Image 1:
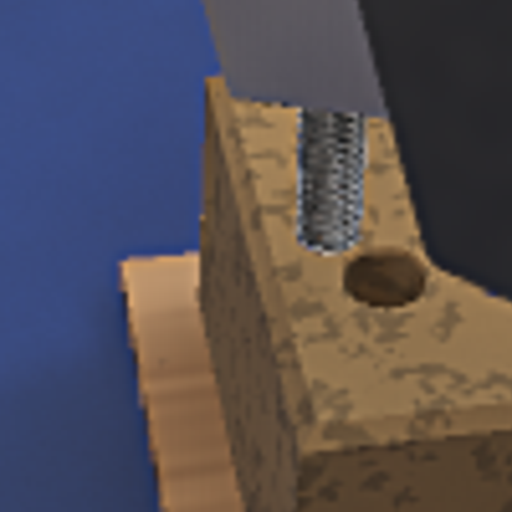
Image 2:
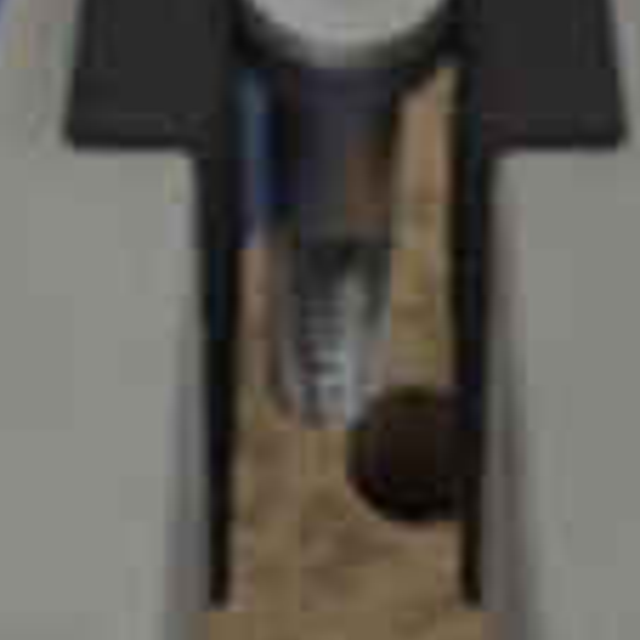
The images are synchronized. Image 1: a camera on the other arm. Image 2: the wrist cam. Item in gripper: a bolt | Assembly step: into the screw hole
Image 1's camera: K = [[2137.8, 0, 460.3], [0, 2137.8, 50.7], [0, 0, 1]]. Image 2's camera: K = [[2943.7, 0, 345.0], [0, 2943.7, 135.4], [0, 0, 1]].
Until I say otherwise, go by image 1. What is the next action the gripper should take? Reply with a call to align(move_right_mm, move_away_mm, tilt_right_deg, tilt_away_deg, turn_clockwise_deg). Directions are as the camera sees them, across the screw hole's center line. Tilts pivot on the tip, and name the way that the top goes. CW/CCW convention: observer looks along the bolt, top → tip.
align(5.2, 1.4, 2, -4, 0)
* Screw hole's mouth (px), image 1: (383, 276)
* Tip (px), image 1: (328, 235)
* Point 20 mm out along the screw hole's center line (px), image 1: (402, 100)
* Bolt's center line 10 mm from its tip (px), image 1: (331, 141)
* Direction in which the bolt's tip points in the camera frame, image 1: [-0.06, 0.85, 0.53]
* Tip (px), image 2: (319, 374)
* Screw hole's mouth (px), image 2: (415, 452)
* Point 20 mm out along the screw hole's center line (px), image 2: (429, 325)
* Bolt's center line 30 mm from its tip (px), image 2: (337, 87)
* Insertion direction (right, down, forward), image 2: [-0.01, 0.38, 0.92]
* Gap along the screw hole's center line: 5.5 mm
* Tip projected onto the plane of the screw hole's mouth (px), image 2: (319, 407)
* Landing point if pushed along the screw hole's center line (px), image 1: (324, 281)
